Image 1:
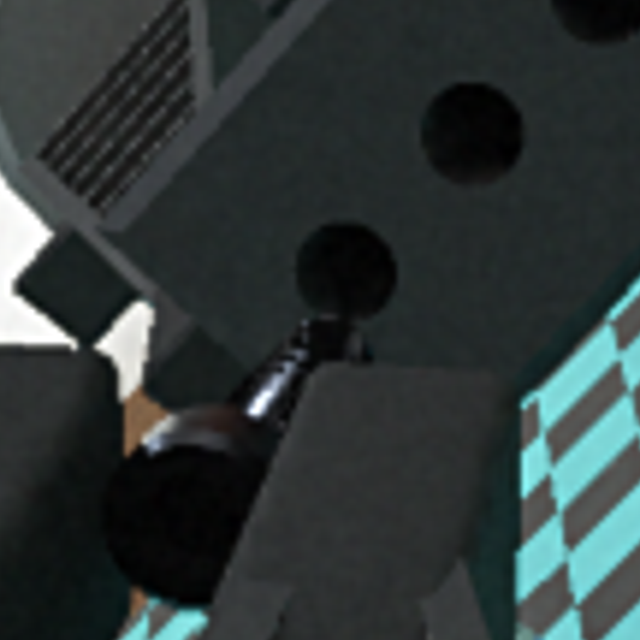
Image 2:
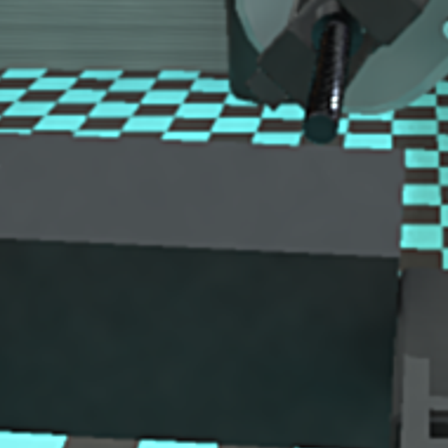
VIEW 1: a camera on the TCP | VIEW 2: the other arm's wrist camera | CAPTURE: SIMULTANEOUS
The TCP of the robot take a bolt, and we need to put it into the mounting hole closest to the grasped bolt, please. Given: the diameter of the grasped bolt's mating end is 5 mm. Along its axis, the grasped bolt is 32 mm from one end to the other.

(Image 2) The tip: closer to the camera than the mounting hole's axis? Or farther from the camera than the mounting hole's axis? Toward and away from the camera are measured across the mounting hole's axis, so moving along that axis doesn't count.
Farther
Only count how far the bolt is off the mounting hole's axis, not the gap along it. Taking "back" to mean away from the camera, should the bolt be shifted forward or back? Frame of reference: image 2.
forward
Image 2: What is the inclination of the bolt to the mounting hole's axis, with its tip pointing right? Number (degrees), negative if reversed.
-0.5
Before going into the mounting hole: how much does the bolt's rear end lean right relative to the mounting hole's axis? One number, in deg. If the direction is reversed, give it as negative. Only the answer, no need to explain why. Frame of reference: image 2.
0.5
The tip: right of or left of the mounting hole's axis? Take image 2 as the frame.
Left
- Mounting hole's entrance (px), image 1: (345, 272)
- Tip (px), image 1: (328, 362)
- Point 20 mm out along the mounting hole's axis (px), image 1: (284, 334)
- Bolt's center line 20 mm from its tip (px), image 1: (251, 455)
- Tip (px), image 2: (319, 129)
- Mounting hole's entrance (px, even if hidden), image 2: (320, 237)
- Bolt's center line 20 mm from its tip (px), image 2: (332, 58)
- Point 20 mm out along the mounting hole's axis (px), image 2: (334, 143)
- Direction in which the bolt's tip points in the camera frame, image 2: [-0.08, 0.63, -0.77]
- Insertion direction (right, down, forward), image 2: [-0.07, 0.64, -0.77]
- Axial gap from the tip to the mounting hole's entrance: 27.6 mm
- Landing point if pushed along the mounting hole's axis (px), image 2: (299, 255)
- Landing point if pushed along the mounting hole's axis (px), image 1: (406, 272)
